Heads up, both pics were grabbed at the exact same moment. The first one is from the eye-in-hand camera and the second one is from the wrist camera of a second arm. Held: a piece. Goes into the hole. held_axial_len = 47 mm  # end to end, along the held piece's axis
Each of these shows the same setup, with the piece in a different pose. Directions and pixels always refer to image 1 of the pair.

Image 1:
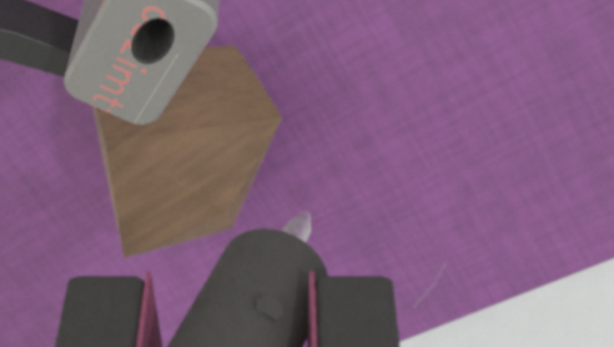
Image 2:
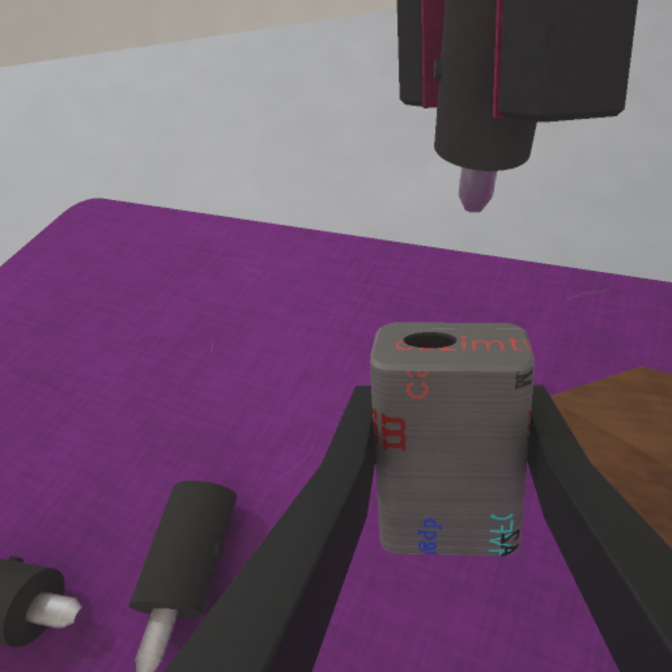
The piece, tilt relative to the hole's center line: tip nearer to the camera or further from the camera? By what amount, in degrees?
4.7° further
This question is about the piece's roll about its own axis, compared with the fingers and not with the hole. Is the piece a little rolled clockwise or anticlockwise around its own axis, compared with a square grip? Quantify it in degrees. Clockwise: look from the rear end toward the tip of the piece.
28.2° clockwise
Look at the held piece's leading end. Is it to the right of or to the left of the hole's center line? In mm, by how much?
26.0 mm right
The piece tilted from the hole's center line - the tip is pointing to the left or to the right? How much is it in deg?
19.6° right
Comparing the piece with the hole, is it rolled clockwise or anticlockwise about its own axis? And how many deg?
4.4° anticlockwise
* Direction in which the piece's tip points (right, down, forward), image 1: [0.33, -0.64, 0.70]

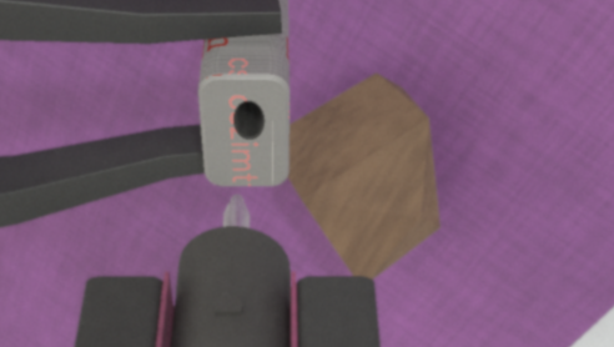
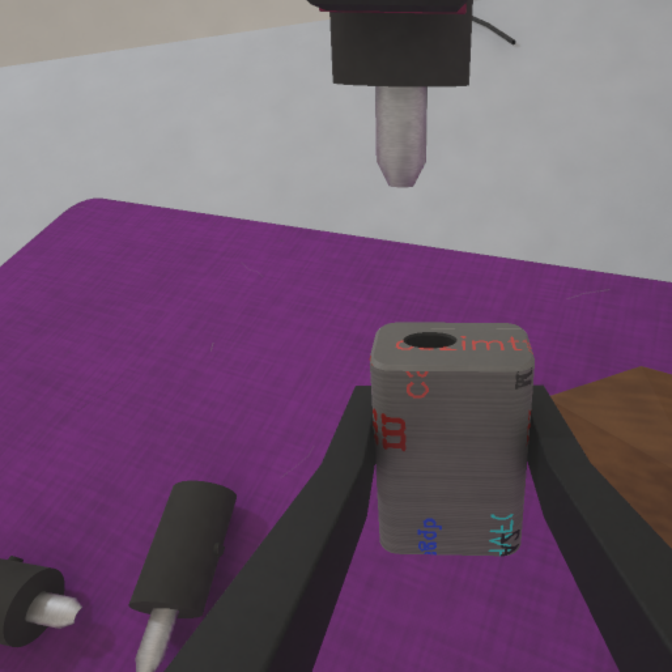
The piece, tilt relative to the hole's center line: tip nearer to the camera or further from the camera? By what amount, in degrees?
1.6° nearer
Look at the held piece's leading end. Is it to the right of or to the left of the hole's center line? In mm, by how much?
1.5 mm left
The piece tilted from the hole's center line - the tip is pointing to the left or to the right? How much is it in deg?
0.1° left
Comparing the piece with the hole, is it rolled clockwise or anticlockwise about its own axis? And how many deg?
0.0°
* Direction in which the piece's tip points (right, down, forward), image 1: [0.00, -0.75, 0.66]

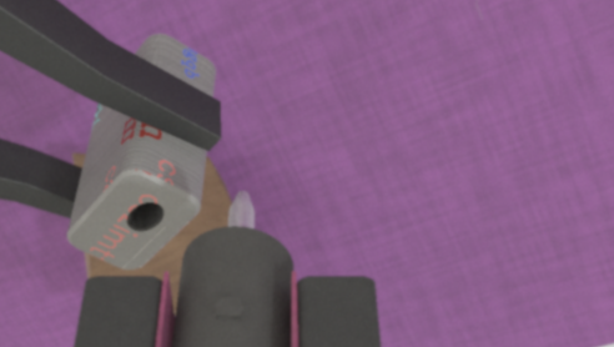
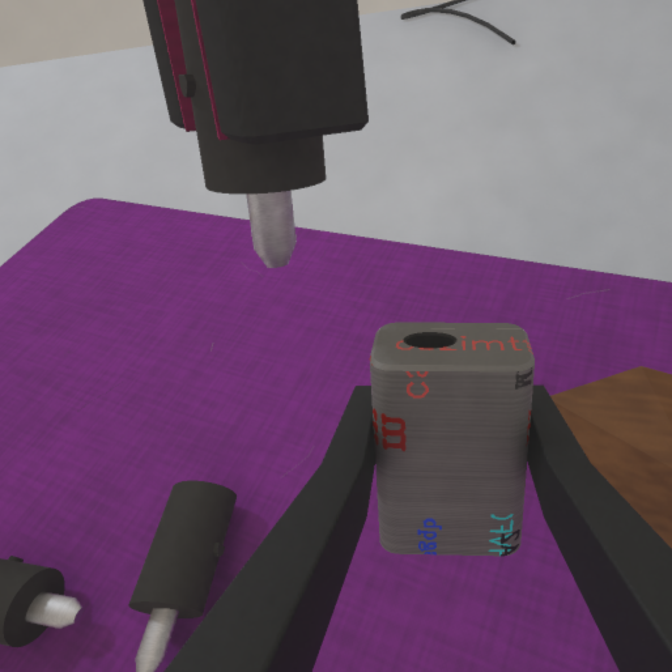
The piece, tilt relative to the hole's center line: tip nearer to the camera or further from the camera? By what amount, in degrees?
0.0°
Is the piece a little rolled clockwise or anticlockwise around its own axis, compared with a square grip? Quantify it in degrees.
0.0°
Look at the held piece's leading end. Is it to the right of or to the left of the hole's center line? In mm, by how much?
16.8 mm right
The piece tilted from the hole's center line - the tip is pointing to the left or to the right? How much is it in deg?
0.0°
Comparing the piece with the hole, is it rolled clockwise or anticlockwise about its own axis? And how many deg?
37.4° anticlockwise
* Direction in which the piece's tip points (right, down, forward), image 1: [0.03, -0.77, 0.63]

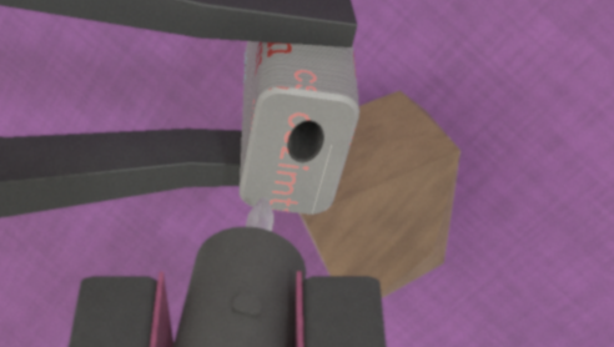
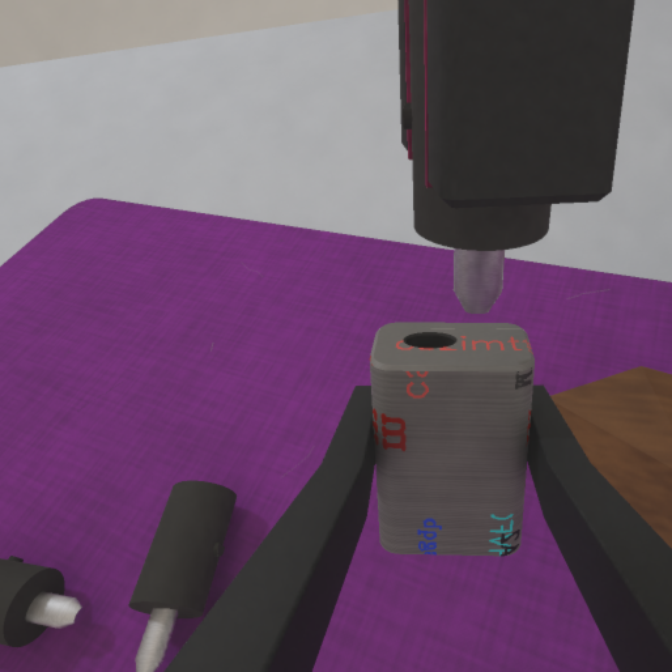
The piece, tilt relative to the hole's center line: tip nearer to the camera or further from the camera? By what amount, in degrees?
1.1° further
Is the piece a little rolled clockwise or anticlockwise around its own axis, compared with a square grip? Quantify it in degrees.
11.8° clockwise
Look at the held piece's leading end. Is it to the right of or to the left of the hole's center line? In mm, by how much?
7.2 mm left
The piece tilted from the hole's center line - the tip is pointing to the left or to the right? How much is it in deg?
7.3° right
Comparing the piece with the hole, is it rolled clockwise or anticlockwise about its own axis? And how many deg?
2.0° clockwise
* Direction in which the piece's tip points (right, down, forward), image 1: [0.13, -0.73, 0.67]

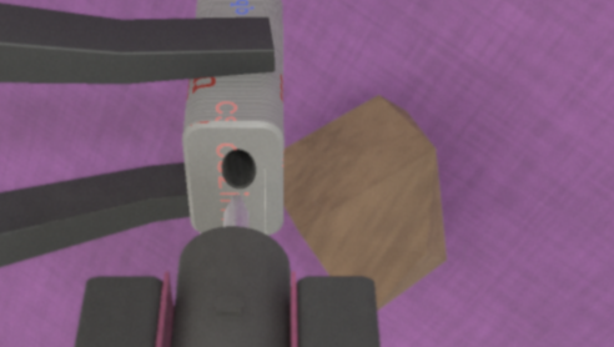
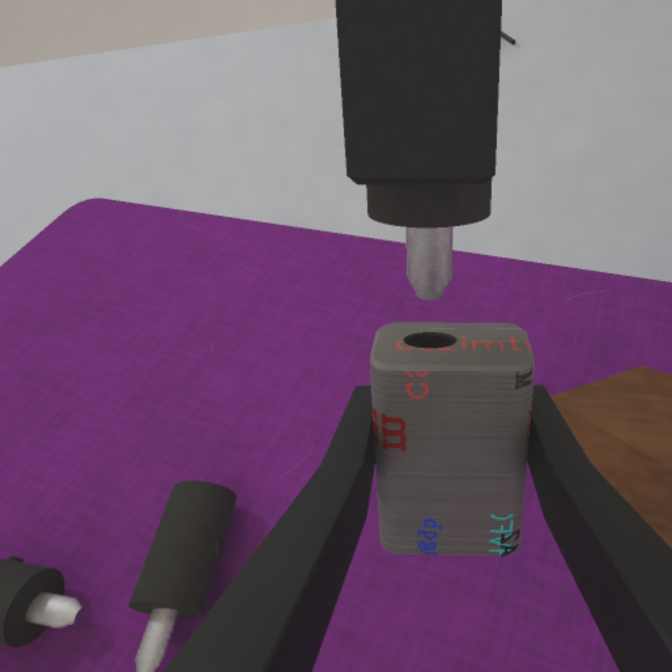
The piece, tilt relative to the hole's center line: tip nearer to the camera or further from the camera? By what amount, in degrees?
0.0°
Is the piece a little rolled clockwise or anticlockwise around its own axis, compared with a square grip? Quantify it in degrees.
0.0°
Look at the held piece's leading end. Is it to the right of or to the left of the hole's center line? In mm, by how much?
0.0 mm
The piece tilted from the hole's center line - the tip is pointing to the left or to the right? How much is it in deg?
0.0°
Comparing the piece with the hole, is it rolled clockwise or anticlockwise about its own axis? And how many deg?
0.0°
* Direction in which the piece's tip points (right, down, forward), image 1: [0.00, -0.75, 0.66]

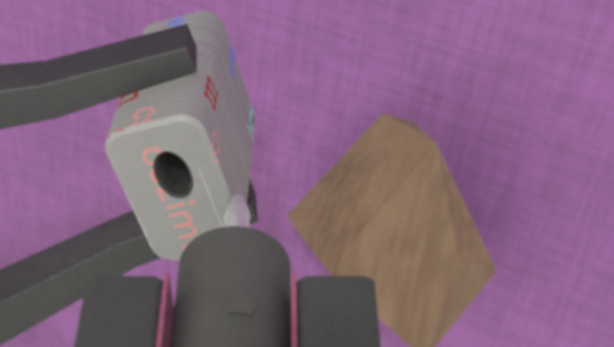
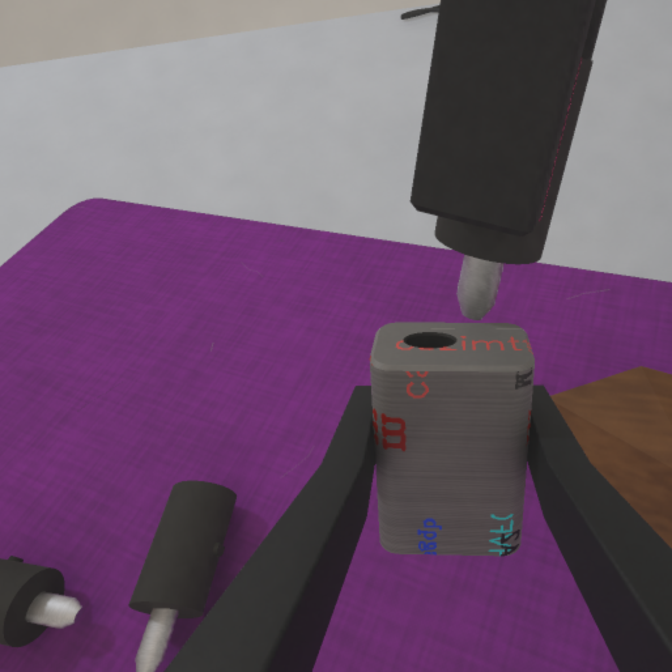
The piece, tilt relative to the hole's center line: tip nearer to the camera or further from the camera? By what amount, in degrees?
9.3° nearer
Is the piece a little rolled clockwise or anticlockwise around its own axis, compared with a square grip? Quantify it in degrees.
9.1° clockwise
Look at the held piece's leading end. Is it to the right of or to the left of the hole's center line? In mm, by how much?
11.2 mm right
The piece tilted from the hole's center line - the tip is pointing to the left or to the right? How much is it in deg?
3.1° left
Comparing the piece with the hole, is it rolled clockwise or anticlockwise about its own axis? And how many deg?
25.3° clockwise
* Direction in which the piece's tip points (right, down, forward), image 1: [0.00, -0.75, 0.66]
